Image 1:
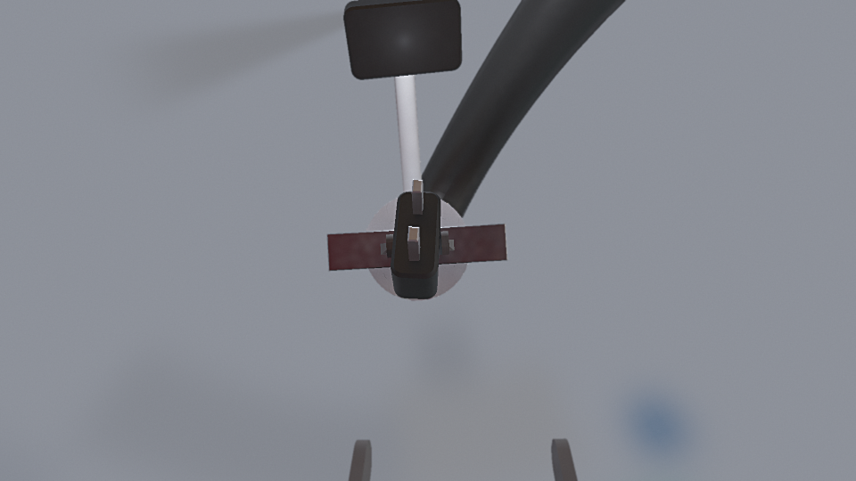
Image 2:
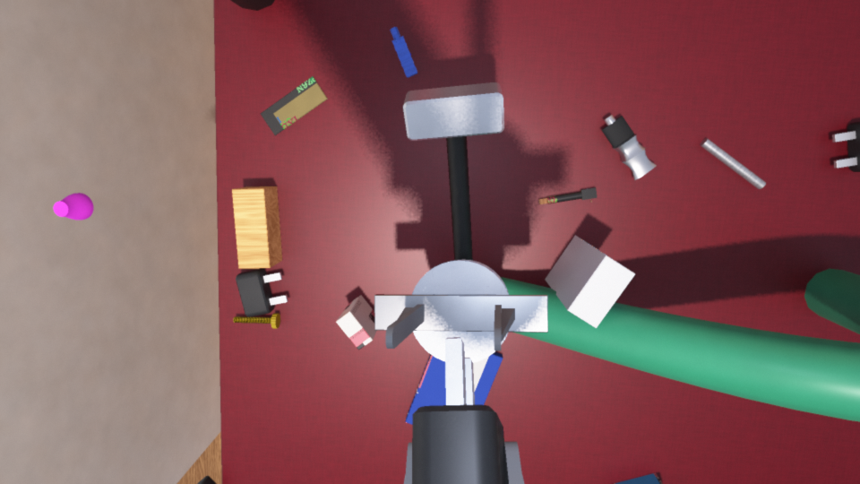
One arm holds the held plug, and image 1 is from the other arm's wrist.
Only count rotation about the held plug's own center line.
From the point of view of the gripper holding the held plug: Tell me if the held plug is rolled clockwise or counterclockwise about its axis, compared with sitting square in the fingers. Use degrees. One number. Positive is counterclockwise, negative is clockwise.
+6.7
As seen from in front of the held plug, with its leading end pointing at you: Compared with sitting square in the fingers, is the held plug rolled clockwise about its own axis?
yes
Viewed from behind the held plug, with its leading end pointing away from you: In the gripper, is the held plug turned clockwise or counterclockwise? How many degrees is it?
counterclockwise, 6.7°
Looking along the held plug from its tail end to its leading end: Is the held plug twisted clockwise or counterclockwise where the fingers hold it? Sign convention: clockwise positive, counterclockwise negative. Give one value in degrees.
-6.7
